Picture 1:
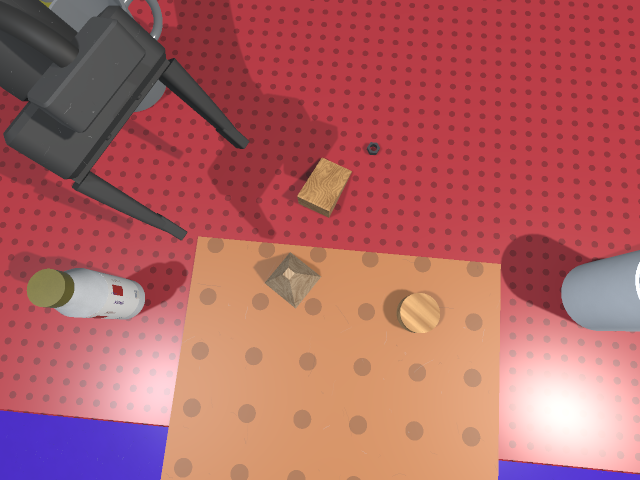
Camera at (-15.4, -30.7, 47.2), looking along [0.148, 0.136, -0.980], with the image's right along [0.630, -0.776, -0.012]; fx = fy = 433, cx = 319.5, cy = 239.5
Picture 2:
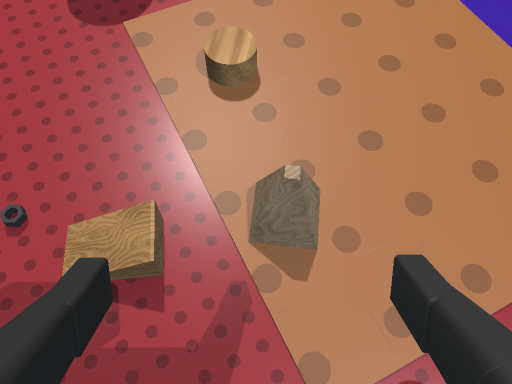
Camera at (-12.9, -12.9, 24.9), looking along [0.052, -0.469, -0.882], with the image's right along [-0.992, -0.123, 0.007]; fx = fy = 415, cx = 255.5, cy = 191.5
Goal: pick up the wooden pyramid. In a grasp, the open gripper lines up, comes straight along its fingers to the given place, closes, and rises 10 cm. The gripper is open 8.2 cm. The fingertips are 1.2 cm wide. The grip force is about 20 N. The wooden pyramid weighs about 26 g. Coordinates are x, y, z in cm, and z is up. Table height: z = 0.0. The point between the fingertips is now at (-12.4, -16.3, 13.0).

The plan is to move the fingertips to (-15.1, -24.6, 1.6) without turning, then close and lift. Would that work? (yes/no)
yes
